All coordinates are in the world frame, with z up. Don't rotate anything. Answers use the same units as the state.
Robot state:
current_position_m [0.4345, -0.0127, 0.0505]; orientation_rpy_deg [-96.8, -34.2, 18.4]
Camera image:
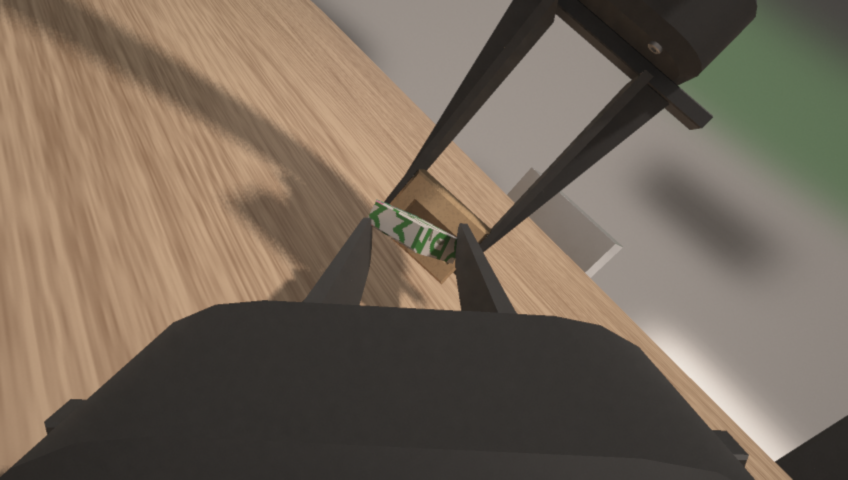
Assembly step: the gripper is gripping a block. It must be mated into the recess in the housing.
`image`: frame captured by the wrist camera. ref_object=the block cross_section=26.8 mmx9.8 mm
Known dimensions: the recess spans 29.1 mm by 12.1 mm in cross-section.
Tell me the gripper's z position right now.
0.0505 m
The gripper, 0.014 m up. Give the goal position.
[0.4345, -0.0127, 0.0645]
